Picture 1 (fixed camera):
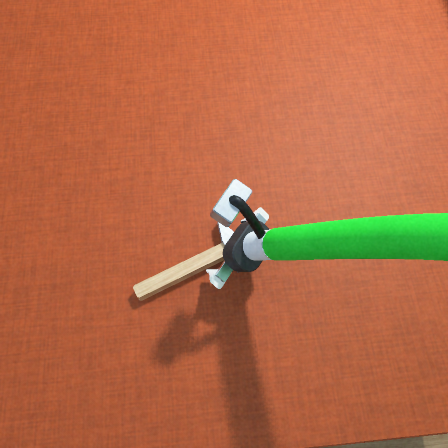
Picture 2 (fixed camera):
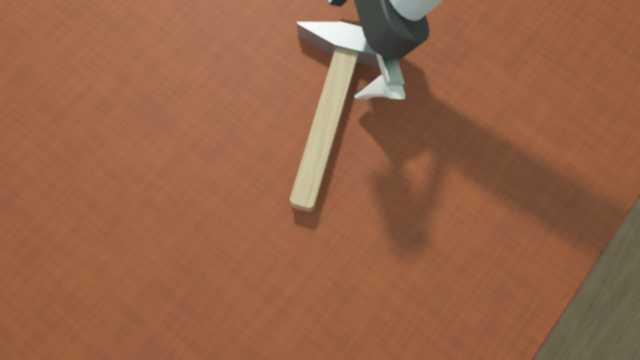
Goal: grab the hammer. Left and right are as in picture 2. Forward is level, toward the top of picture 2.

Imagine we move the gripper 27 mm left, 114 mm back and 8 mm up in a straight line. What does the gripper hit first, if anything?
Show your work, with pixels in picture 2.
Path of the gripper's tip: (347, 49) to (319, 159)
Height above the table: 16 mm to 24 mm
After 24 mm, a finger hits the hammer at (324, 24).
Answer: The hammer
